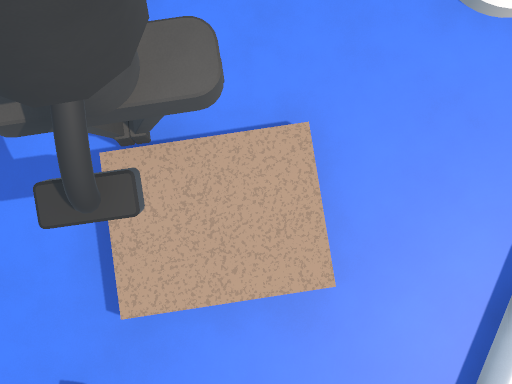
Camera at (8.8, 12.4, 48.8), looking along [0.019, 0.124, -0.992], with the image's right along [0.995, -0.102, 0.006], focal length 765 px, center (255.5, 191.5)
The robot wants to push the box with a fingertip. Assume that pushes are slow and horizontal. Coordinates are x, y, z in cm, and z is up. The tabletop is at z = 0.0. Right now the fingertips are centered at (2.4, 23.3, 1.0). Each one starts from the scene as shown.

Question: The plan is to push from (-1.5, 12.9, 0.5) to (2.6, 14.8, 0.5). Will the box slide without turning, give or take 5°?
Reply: Yes

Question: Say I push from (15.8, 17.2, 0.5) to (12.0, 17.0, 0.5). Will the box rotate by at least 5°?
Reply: No

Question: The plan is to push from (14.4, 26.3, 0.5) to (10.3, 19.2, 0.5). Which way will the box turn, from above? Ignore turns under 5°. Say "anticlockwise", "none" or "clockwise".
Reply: clockwise

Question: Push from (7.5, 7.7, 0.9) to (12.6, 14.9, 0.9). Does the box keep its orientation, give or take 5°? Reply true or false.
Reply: false

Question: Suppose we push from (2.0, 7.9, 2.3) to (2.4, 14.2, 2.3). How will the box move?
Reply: It slides, and turns clockwise by about 20° (seen from above).

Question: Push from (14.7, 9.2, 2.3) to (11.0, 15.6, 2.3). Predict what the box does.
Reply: It slides, and turns counterclockwise by about 20° (seen from above).

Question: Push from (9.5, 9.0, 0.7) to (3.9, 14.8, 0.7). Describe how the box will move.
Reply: It slides, and turns clockwise by about 25° (seen from above).

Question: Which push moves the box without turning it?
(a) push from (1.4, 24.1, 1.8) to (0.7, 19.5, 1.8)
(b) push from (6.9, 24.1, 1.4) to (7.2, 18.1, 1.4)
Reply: (b)
